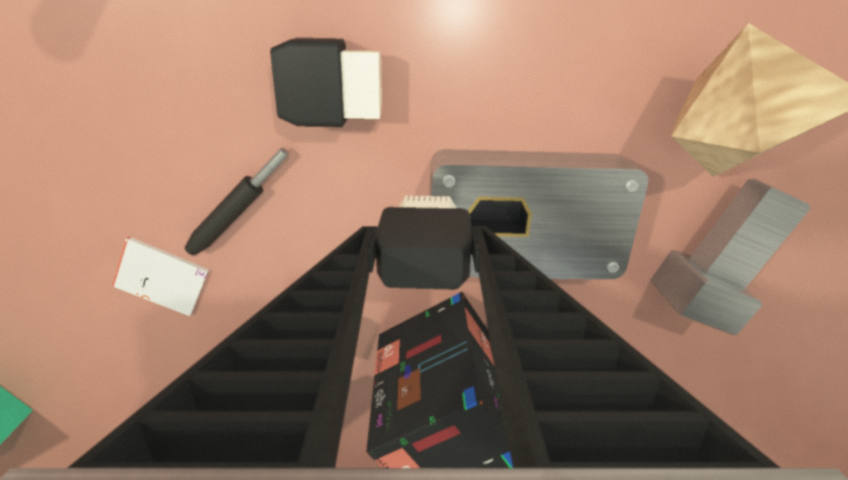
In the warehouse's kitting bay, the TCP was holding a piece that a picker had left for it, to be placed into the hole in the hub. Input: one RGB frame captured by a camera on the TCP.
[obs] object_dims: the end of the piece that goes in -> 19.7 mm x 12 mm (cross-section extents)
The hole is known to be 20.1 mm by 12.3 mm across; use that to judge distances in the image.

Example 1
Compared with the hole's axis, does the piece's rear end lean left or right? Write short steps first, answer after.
Tip at (427, 212)
30 mm back along its center line: (422, 263)
If it were straight, that would be at (430, 256)
The difference has a component of 9.6 px left
At about 3.74 px/mm, that's 9.6 / 3.74 = 2.6 mm
Its rear end leans asin(2.6 / 30) = 5° that way, so its tip points right
Answer: left
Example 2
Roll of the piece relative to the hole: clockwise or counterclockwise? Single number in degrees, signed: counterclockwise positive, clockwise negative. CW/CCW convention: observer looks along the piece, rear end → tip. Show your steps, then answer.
Across its tip, its midline runs from (397, 212) to (458, 213)
Matched to the hole, that would run from (397, 211) to (458, 214)
So it's rolled about 2° counterclockwise
Answer: +2
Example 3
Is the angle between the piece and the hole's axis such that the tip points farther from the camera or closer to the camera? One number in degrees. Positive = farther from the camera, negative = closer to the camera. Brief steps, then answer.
Tip at (427, 212)
30 mm back along its center line: (422, 263)
If it were straight, that would be at (430, 256)
The difference has a component of 4.8 px farther from the camera
At about 3.33 px/mm, that's 4.8 / 3.33 = 1.4 mm
Its rear end leans asin(1.4 / 30) = 3° that way, so its tip points closer to the camera
Answer: -3
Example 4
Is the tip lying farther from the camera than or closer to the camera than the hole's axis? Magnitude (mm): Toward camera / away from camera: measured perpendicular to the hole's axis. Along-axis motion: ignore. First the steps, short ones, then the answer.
Tip at (427, 212), hole at (498, 217)
Gap along the axis ≈ 8.7 mm
Pushed straight in, it lands at (426, 202)
Its miss has a component of 30.9 px closer to the camera
Scale that way ≈ 2.7 px/mm
Offset = 30.9 / 2.7 = 11.4 mm
Answer: 11.4 mm closer
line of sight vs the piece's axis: 27°
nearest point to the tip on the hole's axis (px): (503, 227)
